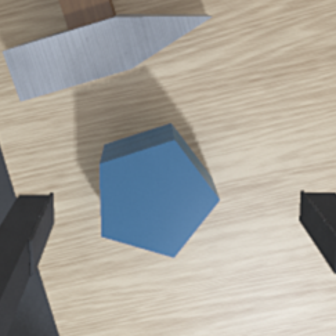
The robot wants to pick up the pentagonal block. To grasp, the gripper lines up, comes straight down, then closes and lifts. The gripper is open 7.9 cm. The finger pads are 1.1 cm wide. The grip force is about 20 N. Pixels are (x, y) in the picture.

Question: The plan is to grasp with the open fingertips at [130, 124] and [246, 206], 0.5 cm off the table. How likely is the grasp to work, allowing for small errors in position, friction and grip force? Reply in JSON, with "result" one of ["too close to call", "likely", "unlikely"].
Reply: {"result": "too close to call"}
